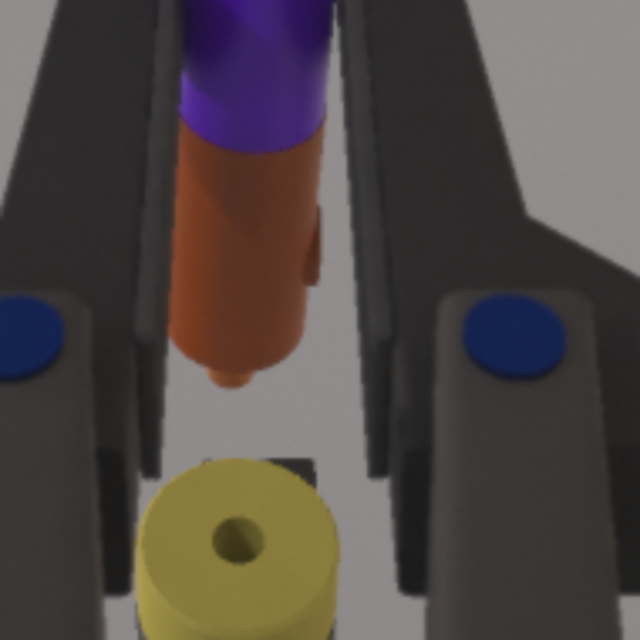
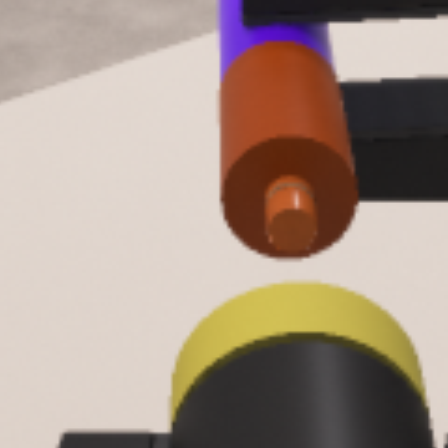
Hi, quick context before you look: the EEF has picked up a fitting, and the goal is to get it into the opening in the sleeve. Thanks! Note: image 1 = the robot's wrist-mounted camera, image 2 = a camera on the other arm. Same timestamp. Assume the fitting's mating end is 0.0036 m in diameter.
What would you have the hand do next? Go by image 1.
Tilt the fitting's tail end 2.4° to the left, pivoting on its leading end. Move the fitting 0.9 mm to the right and 0.6 mm further from the camera. Then slide it straight in.
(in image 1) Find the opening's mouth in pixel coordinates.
(238, 540)
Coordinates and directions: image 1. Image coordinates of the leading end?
(230, 370)
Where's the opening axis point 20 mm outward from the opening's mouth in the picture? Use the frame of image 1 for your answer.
(243, 349)
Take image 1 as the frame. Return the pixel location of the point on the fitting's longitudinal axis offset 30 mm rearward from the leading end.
(257, 33)
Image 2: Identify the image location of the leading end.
(292, 230)
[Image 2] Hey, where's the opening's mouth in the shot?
(296, 387)
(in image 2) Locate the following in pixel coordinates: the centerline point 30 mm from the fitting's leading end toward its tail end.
(277, 72)
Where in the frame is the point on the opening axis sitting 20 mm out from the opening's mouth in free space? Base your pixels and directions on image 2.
(284, 232)
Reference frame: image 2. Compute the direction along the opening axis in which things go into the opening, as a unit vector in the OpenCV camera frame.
[0.05, 0.43, -0.90]
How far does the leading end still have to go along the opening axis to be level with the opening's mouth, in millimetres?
18.6 mm
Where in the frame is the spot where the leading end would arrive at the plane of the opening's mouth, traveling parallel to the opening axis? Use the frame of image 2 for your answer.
(305, 374)
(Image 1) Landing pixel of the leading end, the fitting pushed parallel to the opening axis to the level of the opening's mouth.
(226, 546)
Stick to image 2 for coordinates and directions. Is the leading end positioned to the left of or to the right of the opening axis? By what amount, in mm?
right, 0.6 mm
